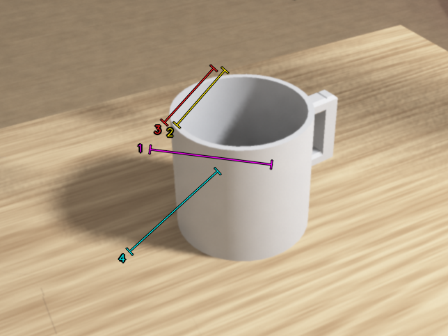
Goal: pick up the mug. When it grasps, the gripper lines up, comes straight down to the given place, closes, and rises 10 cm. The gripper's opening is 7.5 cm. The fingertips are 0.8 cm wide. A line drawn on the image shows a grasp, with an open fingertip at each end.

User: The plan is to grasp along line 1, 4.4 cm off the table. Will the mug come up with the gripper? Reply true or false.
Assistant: true
